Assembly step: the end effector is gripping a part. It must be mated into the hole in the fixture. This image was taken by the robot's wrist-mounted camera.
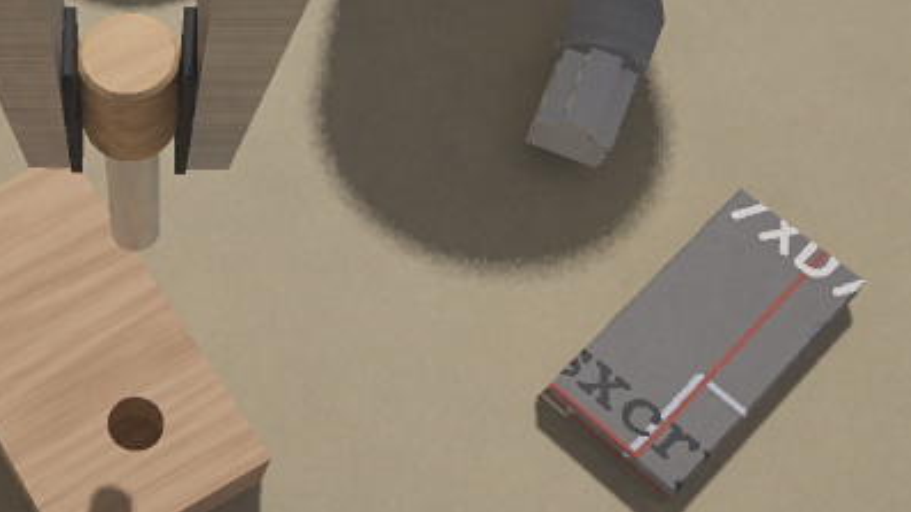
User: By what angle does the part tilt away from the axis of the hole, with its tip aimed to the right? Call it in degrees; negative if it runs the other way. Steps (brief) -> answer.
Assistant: Tip at (135, 229)
30 mm back along its center line: (129, 93)
If it were straight, that would be at (138, 94)
The difference has a component of 8.6 px to the left
At about 10.3 px/mm, that's 8.6 / 10.3 = 0.8 mm
Its tail end leans asin(0.8 / 30) = 2° that way, so its tip points to the right
Answer: 2

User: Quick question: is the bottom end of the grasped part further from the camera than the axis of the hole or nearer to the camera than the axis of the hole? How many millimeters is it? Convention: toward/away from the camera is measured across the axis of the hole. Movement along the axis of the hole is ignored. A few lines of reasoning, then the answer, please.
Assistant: Tip at (135, 229), hole at (135, 423)
Gap along the axis ≈ 32.0 mm
Pushed straight in, it lands at (133, 326)
Its miss has a component of 97.5 px further from the camera
Scale that way ≈ 6.67 px/mm
Offset = 97.5 / 6.67 = 14.6 mm
Answer: 14.6 mm further
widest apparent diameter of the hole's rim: 57 px
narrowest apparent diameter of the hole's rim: 54 px
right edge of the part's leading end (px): (159, 229)
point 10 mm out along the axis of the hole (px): (136, 401)
